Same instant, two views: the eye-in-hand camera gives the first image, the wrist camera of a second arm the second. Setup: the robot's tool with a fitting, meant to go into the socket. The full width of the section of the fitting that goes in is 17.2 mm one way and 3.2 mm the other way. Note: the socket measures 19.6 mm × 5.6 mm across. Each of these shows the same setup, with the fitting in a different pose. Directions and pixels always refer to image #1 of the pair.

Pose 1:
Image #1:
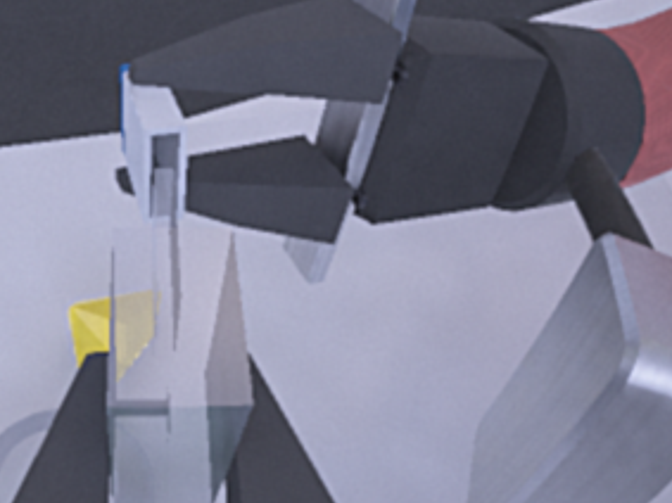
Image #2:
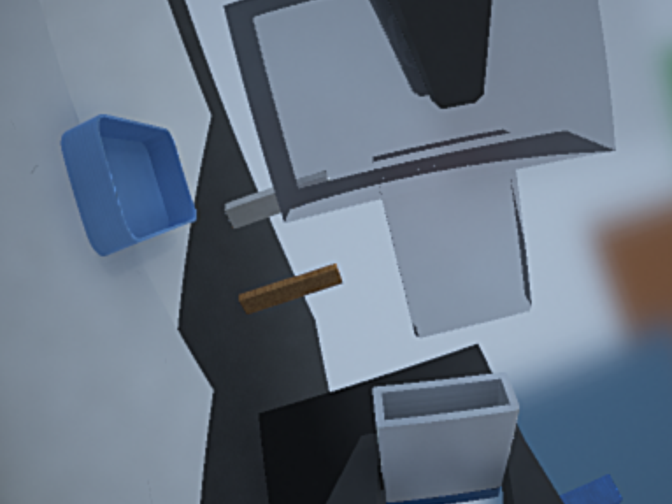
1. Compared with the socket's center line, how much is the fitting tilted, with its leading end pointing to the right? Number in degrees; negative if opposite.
12
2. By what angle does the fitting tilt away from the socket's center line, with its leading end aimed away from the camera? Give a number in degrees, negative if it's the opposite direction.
-6
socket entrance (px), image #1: (164, 176)
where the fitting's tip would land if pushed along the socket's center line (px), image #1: (148, 160)

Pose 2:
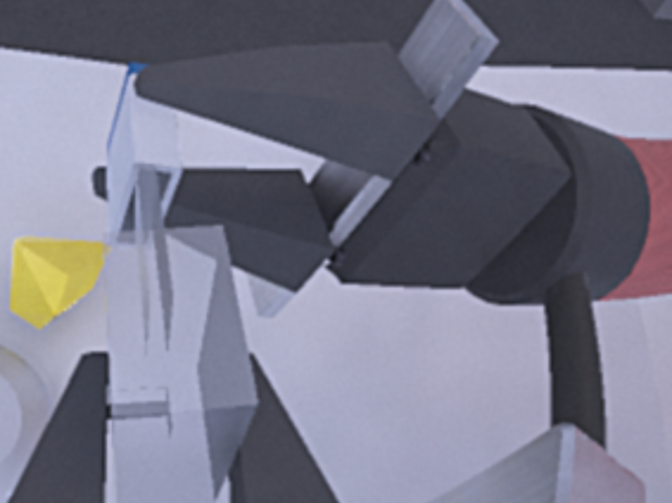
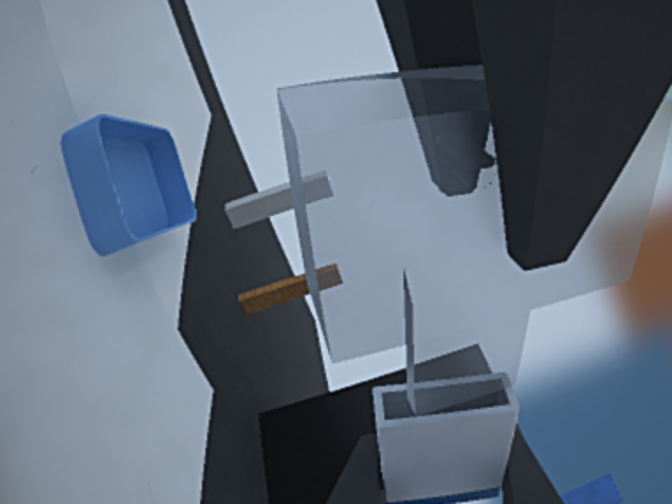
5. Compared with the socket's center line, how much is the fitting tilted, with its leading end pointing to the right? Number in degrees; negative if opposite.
-2
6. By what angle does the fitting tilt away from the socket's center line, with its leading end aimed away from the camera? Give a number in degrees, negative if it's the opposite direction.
-1
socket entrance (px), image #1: (142, 209)
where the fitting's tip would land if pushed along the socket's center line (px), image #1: (144, 198)

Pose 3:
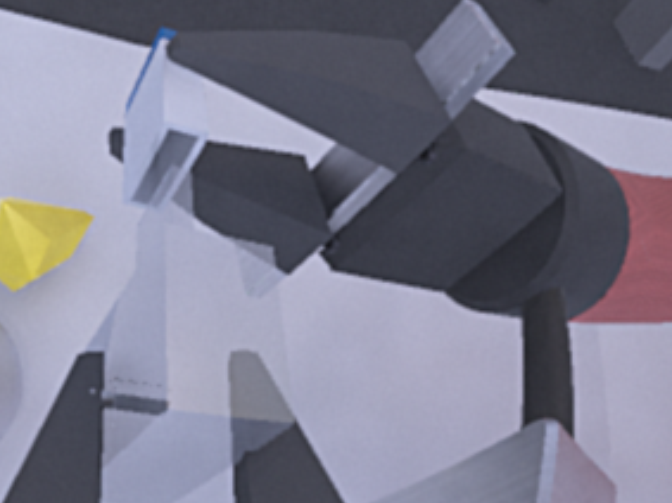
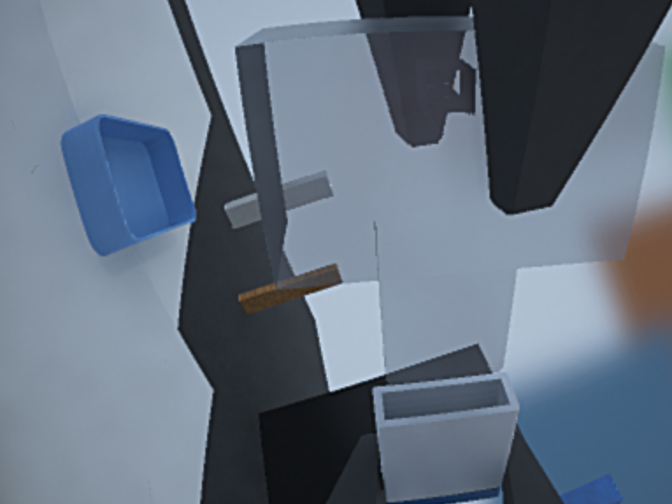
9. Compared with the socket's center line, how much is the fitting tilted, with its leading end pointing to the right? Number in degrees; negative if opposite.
0
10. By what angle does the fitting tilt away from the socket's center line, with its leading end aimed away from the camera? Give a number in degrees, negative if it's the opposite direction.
0
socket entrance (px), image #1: (163, 170)
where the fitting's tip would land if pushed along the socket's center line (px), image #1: (161, 171)

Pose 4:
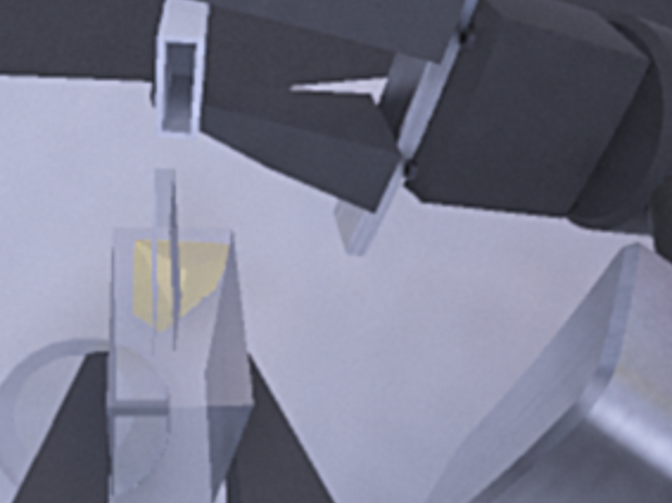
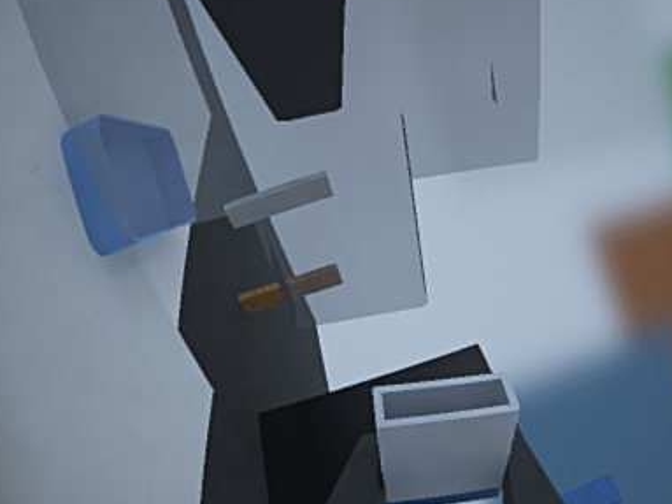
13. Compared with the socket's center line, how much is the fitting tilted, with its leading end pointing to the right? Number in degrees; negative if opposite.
-8
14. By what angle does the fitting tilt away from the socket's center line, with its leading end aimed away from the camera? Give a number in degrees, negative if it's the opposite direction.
-6
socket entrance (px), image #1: (178, 89)
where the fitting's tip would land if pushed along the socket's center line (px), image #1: (171, 139)

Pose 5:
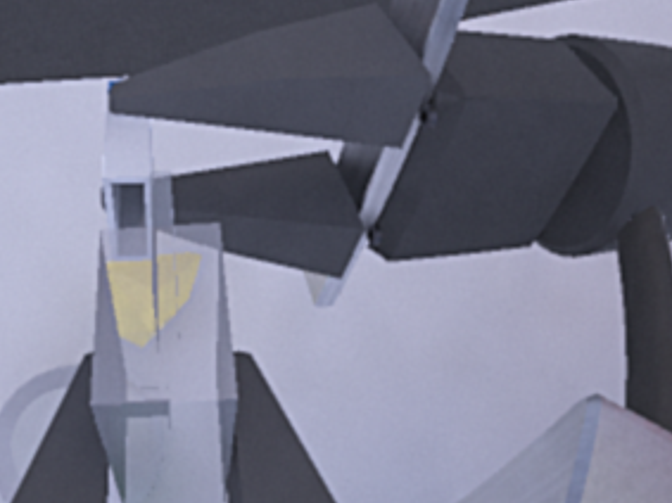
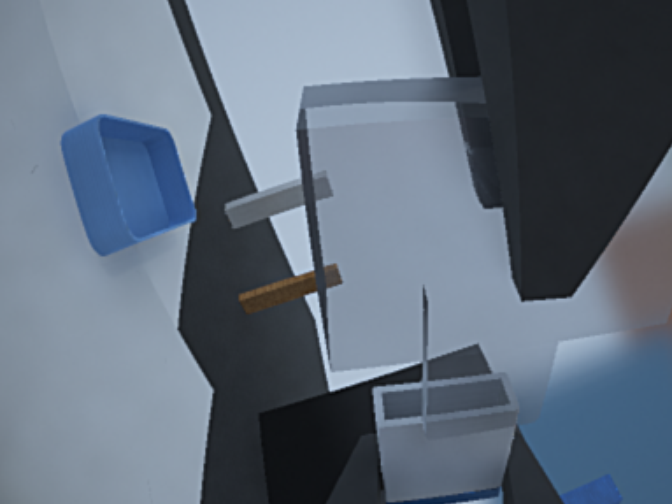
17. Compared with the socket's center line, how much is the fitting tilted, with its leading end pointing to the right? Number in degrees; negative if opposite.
0
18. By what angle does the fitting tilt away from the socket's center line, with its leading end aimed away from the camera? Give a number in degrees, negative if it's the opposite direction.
0
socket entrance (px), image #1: (130, 221)
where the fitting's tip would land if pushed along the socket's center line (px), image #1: (163, 204)

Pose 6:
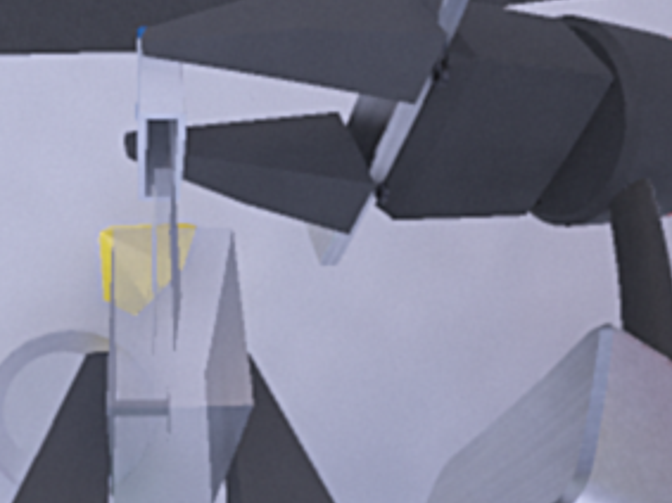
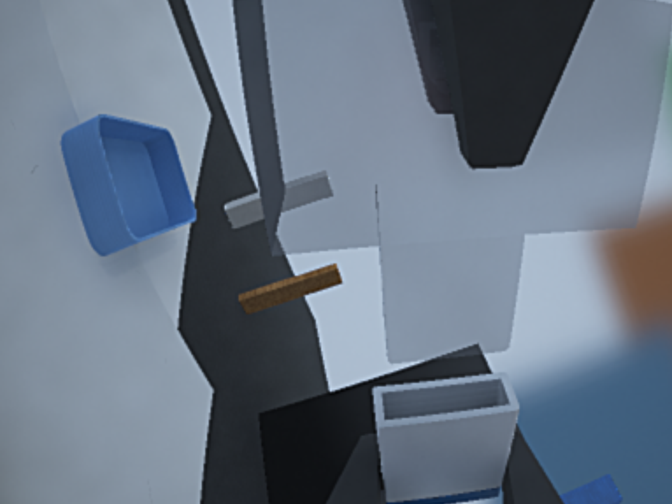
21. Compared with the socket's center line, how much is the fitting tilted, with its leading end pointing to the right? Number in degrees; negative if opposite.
0
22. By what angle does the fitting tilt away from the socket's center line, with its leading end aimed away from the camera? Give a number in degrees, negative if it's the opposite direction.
0
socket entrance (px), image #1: (160, 159)
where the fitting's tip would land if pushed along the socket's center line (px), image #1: (160, 159)
